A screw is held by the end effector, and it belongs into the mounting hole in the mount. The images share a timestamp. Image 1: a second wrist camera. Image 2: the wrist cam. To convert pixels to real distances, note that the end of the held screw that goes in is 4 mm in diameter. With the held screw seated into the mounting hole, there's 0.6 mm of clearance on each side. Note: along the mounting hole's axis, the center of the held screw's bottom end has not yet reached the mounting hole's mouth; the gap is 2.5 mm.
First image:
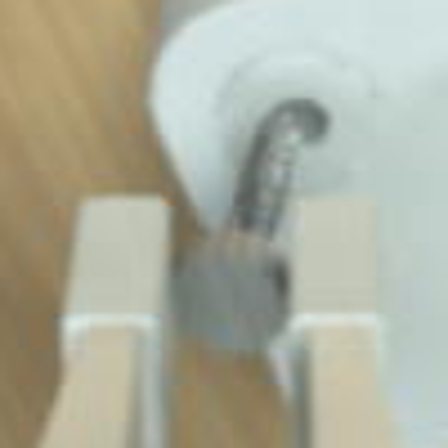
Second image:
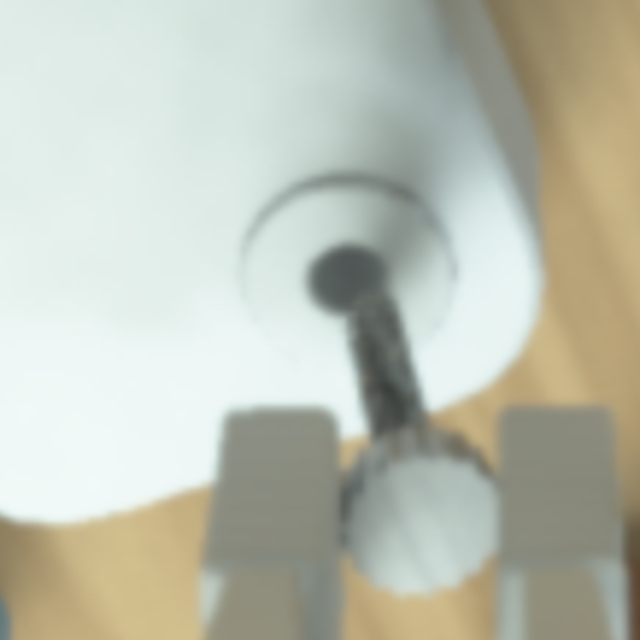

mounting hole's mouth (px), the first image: [298, 125]
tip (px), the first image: [279, 133]
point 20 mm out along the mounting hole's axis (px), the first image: [299, 283]
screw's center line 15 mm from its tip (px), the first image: [244, 247]
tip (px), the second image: [371, 317]
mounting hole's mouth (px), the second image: [347, 281]
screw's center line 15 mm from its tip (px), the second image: [405, 456]
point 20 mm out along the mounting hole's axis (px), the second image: [330, 465]
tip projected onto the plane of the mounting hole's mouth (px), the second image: [372, 296]
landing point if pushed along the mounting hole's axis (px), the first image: [279, 115]

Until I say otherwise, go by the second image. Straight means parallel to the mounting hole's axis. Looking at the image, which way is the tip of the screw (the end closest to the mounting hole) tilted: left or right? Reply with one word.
left

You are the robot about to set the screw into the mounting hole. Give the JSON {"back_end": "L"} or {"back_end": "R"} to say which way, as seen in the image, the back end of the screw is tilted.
{"back_end": "R"}

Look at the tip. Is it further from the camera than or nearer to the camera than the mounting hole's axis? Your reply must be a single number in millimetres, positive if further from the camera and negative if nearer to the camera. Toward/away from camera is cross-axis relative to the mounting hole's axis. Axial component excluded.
1.0

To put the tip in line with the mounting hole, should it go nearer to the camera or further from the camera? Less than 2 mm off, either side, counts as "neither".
neither
